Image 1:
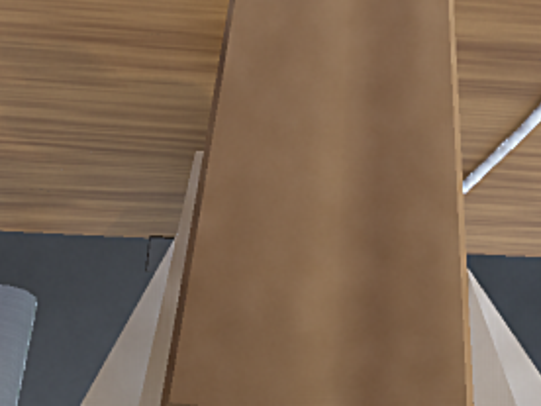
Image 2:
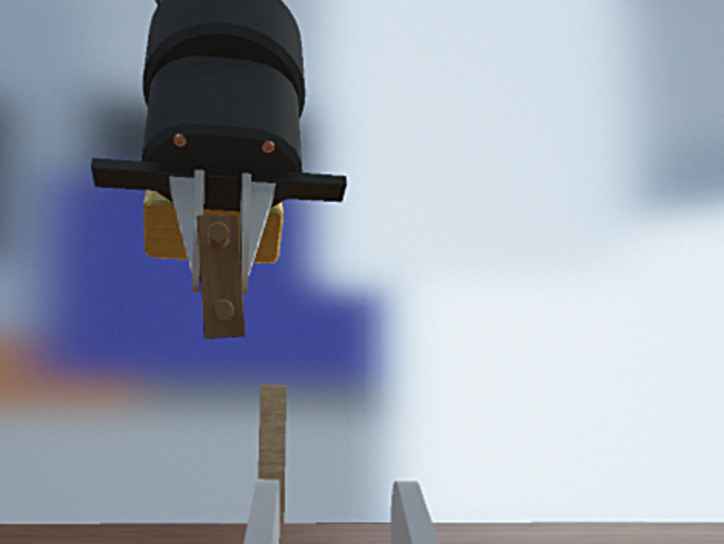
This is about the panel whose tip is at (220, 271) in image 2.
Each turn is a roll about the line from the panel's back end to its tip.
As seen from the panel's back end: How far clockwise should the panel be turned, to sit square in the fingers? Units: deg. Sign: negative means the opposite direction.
-5
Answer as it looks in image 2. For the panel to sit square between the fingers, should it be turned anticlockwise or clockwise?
Clockwise
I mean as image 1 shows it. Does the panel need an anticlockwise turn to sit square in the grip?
Yes
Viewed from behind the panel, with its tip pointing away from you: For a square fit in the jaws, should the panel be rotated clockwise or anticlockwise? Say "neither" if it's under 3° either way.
Anticlockwise
